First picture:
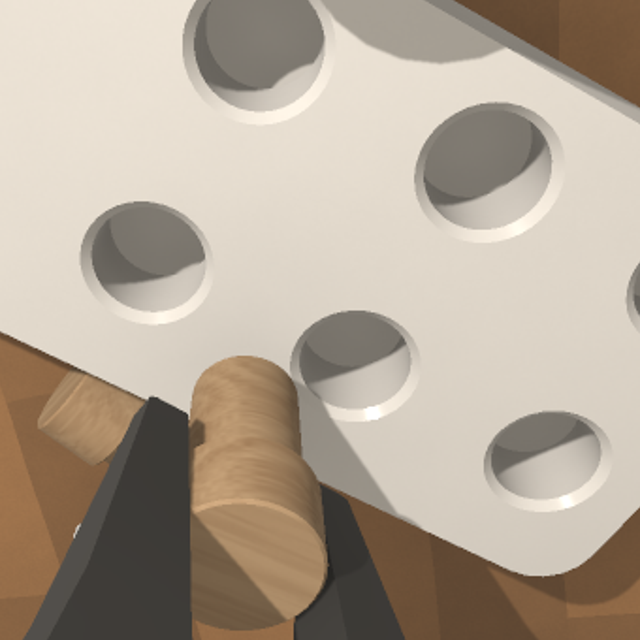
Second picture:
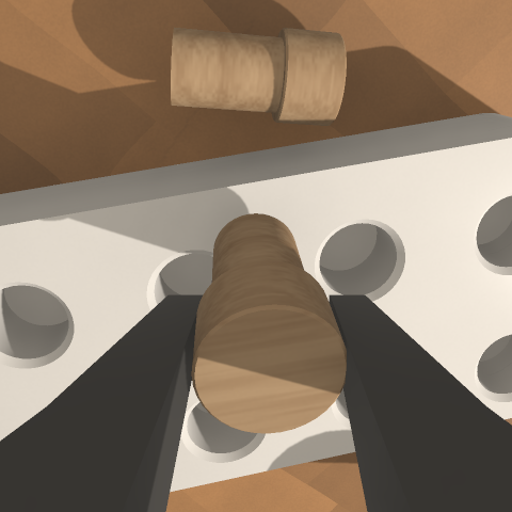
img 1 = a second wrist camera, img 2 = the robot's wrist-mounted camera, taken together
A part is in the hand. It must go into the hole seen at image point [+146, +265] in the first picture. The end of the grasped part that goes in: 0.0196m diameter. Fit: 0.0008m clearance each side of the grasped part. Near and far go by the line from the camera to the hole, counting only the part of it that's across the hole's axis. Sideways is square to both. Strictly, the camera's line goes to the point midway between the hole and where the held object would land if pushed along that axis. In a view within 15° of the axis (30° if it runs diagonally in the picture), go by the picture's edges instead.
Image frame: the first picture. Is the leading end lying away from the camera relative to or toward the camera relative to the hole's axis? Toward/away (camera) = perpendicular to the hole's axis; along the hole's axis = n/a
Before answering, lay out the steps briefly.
The first picture: leading end at (245,401), hole at (146,265)
The second picture: leading end at (255,251), hole at (360,263)
Let g be the gap along the axis, d the offset away from the first picture's camera, and s the offset to the right in the first picture
s ≈ 23.6 mm
In the first picture it looks 16.2 mm out along the axis: 0.46 g + 0.88 d - 0.14 s = 16.2
In the second picture it looks -16.0 mm out along the axis: 0.51 g - 0.84 d - 0.21 s = -16.0
Solving: g = 8.0 mm, d = 18.0 mm
Answer: Away
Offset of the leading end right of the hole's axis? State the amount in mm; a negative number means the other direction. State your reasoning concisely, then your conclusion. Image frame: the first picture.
Leading end at (245,401), hole at (146,265)
Gap along the axis ≈ 8.0 mm
Pushed straight in, it lands at (248,378)
Its miss has a component of 126.4 px right
Scale that way ≈ 5.35 px/mm
Offset = 126.4 / 5.35 = 23.6 mm
Answer: 23.6
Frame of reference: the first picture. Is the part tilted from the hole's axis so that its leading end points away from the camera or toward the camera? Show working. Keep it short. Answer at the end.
If it were straight, the part would be seen about 34° from end-on
It's seen about 33° from end-on
Its rear end leans 34 - 33 = 1° toward the camera, so its leading end points away from the camera
Answer: Away
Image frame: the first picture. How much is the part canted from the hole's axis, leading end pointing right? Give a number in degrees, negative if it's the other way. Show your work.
Leading end at (245,401)
30 mm back along its center line: (242,508)
If it were straight, that would be at (229,510)
The difference has a component of 11.3 px right
At about 6.47 px/mm, that's 11.3 / 6.47 = 1.7 mm
Its rear end leans asin(1.7 / 30) = 3° that way, so its leading end points left
Answer: -3
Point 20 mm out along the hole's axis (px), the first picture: (125,317)
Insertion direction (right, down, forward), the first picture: [0.08, -0.46, 0.89]
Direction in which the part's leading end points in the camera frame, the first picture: [0.02, -0.45, 0.89]
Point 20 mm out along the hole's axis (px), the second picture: (387,300)
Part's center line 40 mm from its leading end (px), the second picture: (269,362)
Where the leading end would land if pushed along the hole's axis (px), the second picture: (251,239)
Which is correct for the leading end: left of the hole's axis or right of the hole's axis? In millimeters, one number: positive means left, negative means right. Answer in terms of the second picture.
22.1
